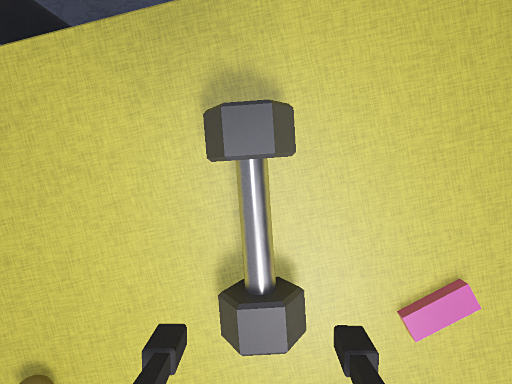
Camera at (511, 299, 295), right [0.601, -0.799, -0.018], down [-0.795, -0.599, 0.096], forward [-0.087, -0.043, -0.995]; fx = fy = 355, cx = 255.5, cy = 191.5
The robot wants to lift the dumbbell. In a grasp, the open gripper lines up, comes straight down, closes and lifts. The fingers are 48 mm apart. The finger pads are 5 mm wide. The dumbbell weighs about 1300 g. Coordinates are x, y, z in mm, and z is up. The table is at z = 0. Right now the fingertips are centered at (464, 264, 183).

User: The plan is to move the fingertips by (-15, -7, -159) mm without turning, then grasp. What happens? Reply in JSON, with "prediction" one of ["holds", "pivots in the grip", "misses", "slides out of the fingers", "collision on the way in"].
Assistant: {"prediction": "pivots in the grip"}

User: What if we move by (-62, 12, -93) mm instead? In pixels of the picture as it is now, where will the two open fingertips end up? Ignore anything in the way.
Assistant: (143, 324) and (222, 325)
